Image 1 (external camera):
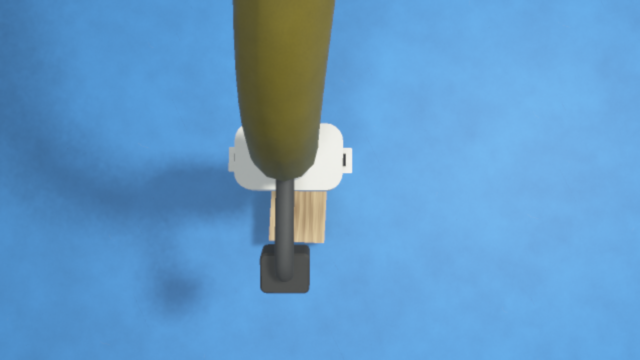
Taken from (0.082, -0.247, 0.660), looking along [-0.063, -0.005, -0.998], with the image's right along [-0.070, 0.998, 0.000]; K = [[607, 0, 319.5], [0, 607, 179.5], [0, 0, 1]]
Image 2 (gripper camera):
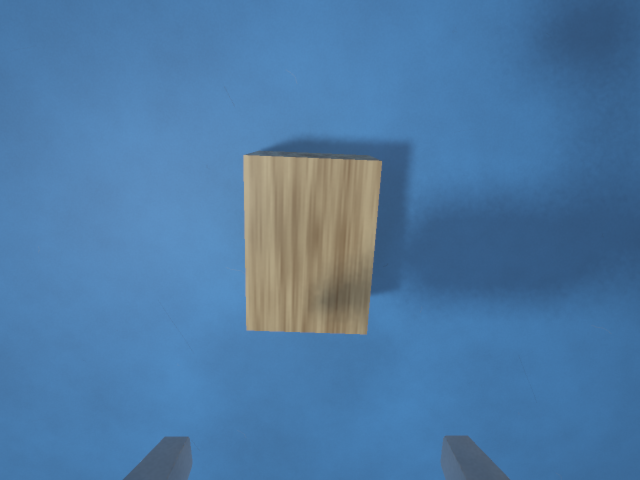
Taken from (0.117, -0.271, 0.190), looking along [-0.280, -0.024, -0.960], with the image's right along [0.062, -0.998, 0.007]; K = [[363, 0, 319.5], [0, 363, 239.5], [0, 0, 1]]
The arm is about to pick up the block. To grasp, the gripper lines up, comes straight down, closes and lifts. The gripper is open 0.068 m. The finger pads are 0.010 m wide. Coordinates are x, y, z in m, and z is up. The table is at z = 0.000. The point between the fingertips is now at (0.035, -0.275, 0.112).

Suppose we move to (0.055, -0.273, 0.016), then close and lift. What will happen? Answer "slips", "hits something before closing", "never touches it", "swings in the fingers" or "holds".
holds

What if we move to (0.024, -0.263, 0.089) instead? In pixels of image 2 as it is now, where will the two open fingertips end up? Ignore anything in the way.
(178, 418) and (380, 418)

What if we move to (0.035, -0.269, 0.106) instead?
(174, 432) and (412, 431)

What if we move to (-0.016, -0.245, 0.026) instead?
(191, 390) and (319, 390)

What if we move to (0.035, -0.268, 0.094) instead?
(184, 402) and (399, 402)

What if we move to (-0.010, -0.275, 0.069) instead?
(229, 450) and (391, 450)

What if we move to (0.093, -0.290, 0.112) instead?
(247, 247) and (546, 248)
